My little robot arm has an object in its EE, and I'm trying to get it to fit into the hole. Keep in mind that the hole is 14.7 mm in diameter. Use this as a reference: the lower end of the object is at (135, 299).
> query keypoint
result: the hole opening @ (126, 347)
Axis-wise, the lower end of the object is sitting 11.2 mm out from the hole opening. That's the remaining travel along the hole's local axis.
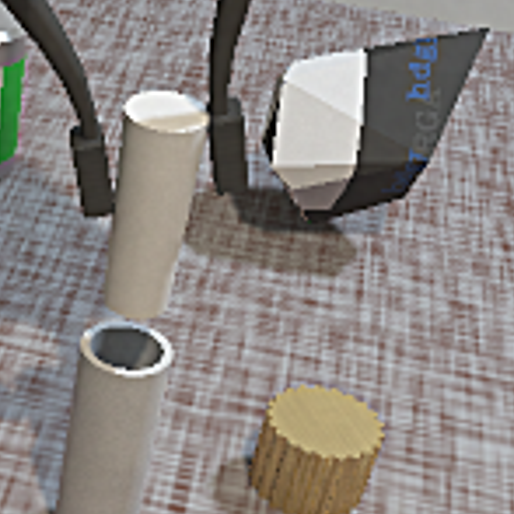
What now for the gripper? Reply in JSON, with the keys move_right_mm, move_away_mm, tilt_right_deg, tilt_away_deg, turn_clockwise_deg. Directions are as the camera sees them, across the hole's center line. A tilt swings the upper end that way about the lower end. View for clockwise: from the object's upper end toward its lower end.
{"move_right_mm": 0.0, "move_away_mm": 0.1, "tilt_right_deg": 1, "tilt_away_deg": 2, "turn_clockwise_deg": 0}

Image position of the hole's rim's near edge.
(122, 369)

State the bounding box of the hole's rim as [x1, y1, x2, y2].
[89, 326, 163, 370]

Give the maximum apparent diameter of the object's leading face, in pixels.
66

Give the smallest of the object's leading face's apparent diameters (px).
38

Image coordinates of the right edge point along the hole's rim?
(163, 354)

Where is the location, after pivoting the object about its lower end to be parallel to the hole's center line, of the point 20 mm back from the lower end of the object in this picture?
(152, 204)

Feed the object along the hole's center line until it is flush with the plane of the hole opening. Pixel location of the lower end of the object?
(126, 347)
